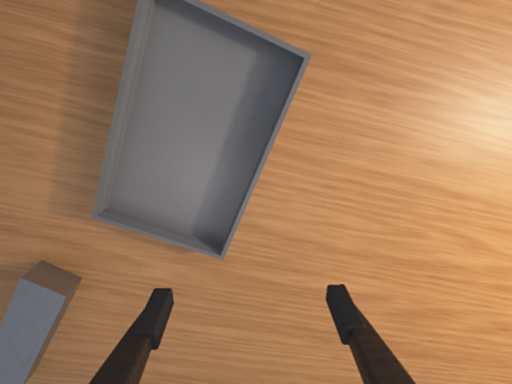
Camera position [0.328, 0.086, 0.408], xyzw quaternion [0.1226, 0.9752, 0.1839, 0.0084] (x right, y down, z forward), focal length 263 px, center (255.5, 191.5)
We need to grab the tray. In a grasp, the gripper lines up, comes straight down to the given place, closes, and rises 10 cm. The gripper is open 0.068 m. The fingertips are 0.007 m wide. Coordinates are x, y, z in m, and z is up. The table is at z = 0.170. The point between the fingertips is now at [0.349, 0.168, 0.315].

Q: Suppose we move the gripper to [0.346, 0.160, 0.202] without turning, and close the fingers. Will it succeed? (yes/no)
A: no

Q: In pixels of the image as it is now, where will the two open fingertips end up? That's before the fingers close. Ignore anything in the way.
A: [208, 188] and [289, 187]

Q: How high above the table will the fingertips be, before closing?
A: 0.032 m
